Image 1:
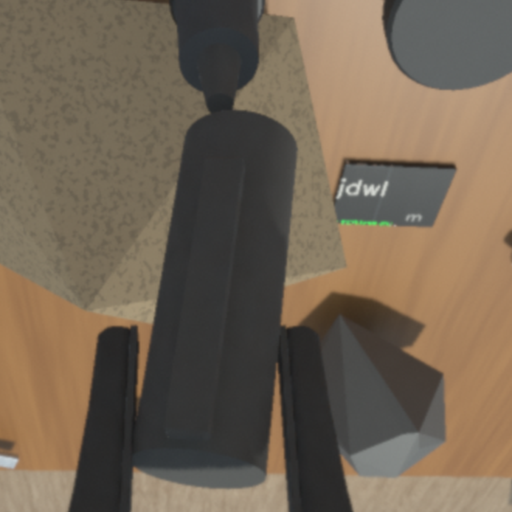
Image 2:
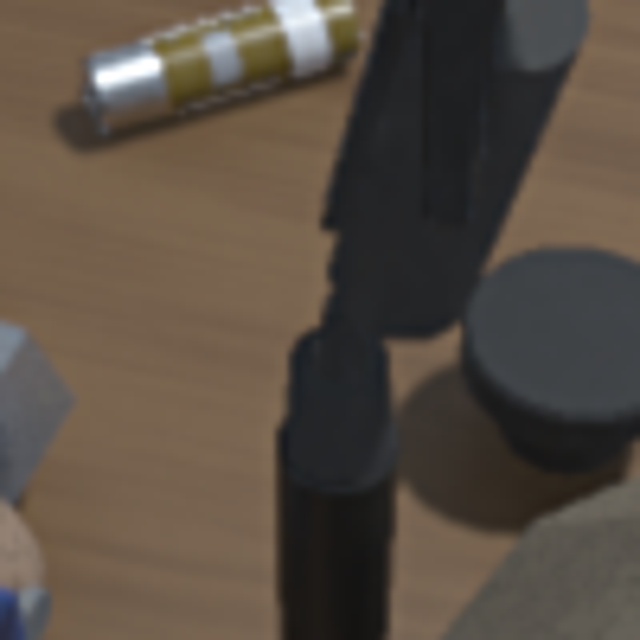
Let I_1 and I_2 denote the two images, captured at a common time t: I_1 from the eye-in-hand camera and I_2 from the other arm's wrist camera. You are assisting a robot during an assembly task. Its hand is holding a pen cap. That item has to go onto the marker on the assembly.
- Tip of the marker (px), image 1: (220, 104)
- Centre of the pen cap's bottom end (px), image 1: (240, 146)
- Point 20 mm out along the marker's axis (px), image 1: (223, 206)
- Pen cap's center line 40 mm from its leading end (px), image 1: (206, 403)
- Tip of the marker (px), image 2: (341, 304)
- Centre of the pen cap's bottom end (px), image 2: (399, 280)
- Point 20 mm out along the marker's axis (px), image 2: (344, 175)
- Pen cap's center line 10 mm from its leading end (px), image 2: (418, 231)
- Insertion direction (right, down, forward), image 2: [-0.02, 0.69, 0.73]
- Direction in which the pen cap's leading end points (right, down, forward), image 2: [-0.18, 0.54, 0.82]
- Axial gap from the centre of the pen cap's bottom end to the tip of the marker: 2.0 mm
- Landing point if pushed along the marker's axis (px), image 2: (399, 293)
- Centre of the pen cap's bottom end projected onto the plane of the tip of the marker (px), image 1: (240, 136)
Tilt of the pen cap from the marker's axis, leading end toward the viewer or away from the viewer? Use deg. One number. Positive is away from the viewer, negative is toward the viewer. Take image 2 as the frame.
10
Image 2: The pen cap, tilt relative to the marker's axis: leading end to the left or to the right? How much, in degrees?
Left, 9°
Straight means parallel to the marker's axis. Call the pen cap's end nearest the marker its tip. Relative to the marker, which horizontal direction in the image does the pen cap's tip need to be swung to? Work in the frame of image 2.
Right
